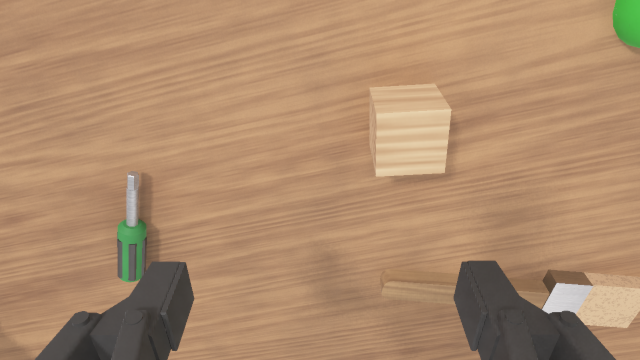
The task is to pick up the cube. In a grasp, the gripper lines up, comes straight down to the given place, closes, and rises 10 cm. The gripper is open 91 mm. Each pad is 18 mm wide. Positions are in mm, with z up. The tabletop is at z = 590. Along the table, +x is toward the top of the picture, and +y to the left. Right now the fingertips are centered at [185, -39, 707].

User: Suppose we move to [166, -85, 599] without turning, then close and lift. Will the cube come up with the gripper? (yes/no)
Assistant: no

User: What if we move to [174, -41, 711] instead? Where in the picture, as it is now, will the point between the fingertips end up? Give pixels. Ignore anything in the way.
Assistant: [328, 309]

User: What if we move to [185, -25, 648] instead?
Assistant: [292, 185]

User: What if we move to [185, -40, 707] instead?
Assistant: [326, 280]

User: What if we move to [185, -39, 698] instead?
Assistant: [323, 260]

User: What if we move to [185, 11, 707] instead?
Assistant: [176, 279]

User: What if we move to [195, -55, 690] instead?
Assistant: [365, 224]

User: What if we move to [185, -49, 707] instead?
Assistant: [351, 280]
